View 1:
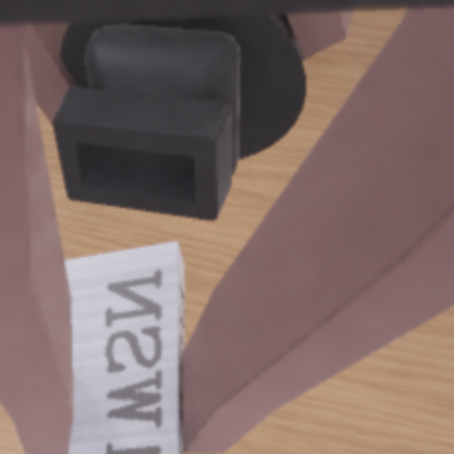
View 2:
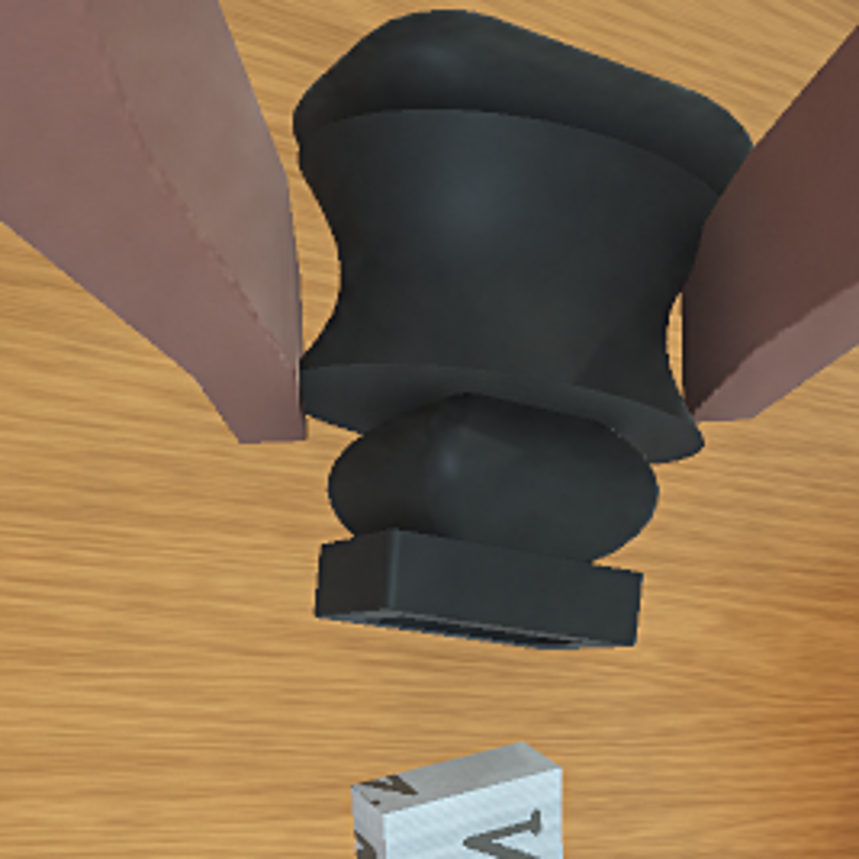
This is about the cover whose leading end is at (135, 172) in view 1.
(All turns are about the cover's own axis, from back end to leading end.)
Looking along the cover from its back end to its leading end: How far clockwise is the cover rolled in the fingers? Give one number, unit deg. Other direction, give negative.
-27.0
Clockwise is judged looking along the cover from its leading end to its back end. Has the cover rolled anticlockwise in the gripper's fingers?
no
